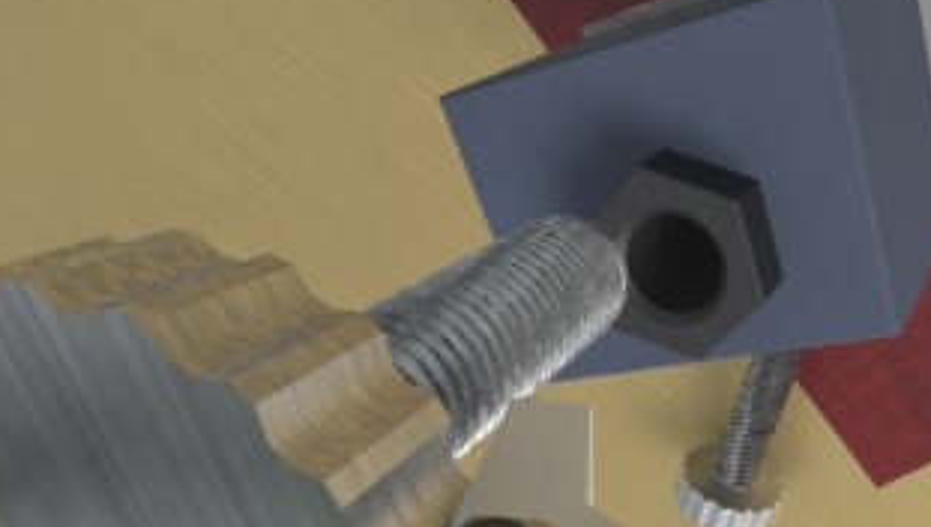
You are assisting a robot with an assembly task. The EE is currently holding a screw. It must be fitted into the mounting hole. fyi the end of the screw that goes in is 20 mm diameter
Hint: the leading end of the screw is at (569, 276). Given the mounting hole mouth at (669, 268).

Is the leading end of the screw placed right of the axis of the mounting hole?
yes
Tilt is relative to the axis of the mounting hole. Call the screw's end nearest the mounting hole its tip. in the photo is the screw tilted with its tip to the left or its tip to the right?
left
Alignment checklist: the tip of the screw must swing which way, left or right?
right
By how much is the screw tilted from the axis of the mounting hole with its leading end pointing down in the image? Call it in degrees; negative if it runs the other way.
+7
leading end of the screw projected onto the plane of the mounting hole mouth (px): (672, 194)
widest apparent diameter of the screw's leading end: 118 px
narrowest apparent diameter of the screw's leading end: 102 px
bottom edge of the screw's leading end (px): (571, 331)
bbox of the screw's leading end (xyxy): [516, 218, 623, 332]
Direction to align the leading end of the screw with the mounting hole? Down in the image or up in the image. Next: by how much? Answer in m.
0.015 m down
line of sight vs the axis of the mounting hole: 31 deg
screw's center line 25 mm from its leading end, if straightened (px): (488, 341)
